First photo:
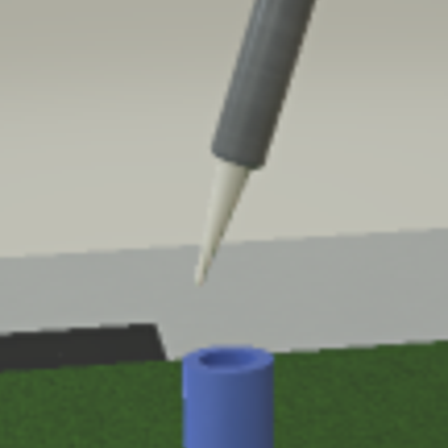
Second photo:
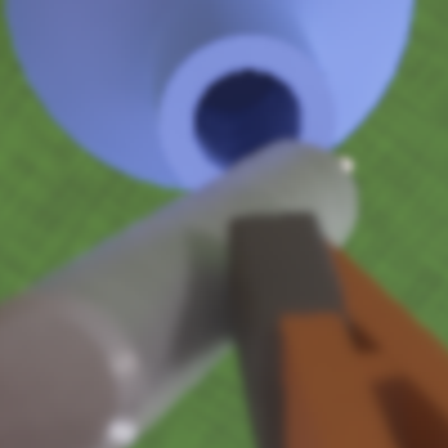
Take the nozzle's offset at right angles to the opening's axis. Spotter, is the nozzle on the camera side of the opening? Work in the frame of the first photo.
Yes
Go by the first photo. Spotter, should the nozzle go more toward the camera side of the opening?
No
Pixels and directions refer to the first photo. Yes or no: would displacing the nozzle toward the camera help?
No
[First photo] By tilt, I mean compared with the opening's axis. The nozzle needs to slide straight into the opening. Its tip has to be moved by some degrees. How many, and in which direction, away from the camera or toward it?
5 degrees, away from the camera.
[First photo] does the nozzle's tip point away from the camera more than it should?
no
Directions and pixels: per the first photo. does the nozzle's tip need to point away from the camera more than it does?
yes
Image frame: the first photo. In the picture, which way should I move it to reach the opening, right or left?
right
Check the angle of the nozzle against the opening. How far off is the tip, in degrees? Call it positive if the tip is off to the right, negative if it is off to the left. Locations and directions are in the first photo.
-19°
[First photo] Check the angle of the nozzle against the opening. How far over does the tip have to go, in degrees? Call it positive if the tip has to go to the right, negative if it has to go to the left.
+19°
